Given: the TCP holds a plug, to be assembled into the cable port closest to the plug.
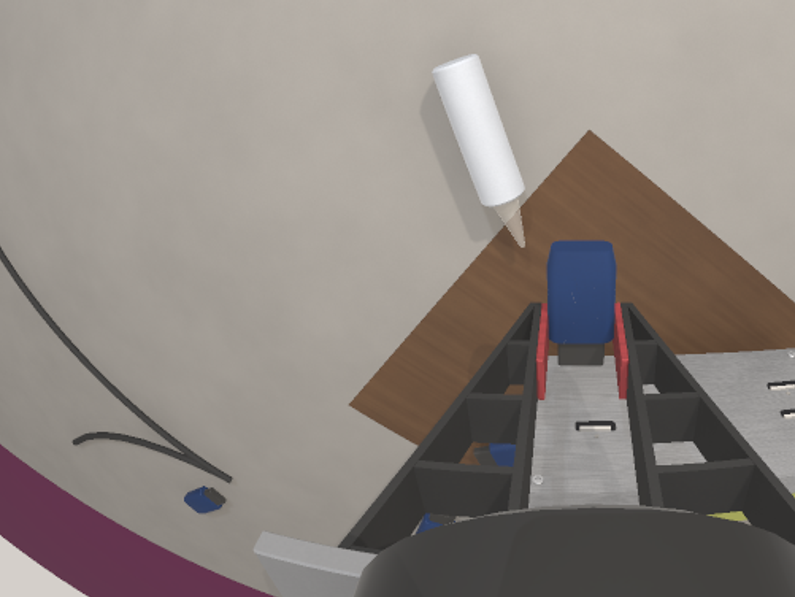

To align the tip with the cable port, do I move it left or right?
right
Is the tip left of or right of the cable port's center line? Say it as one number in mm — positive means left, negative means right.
8
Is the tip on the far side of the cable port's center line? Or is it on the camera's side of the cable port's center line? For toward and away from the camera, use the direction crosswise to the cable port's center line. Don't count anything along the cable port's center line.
camera's side
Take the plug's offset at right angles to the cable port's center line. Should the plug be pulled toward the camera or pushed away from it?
pushed
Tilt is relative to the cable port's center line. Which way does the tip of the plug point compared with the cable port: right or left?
Right
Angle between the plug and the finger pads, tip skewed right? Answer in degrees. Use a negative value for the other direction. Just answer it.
0.0
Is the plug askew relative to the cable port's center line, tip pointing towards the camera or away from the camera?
towards
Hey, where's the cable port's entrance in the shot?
x=595, y=426
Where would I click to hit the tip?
x=580, y=362
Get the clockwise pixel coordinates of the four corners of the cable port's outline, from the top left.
x=574, y=421, x=615, y=420, x=616, y=431, x=575, y=431
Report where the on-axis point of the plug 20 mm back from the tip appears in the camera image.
x=581, y=313
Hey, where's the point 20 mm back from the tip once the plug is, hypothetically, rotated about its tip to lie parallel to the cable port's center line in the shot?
x=584, y=315
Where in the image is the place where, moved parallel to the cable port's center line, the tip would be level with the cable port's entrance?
x=575, y=440
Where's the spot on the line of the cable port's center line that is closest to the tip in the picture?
x=603, y=348
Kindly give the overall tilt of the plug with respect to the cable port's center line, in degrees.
5.1
